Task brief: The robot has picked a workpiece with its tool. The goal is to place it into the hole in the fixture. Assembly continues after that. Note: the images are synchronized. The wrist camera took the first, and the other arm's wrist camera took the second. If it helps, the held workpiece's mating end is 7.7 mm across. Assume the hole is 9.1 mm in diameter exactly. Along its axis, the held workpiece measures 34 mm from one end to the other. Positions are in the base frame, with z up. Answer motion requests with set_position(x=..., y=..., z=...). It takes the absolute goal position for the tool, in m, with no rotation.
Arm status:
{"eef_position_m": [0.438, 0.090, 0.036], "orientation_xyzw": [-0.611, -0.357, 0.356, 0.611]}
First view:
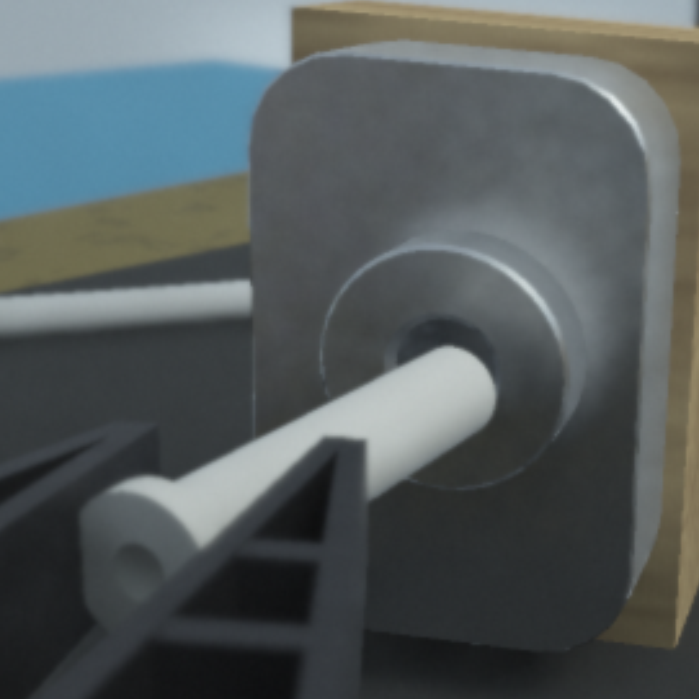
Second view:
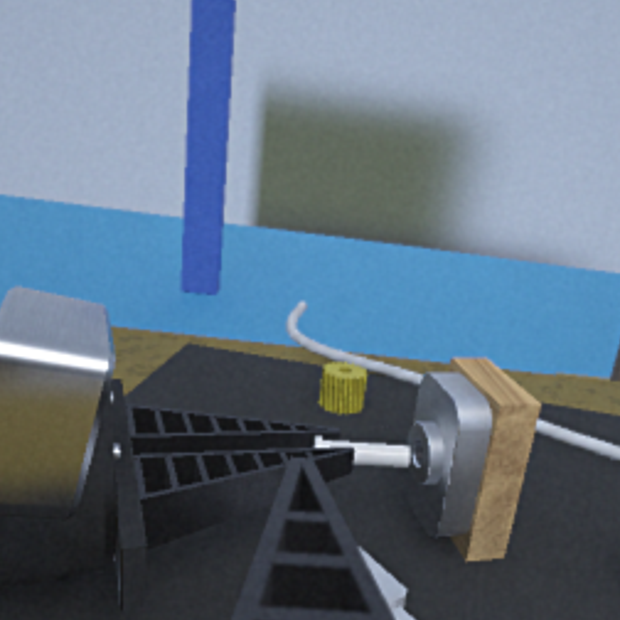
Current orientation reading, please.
[-0.611, -0.357, 0.356, 0.611]
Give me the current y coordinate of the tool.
0.090 m
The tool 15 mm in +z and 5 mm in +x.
set_position(x=0.443, y=0.090, z=0.051)
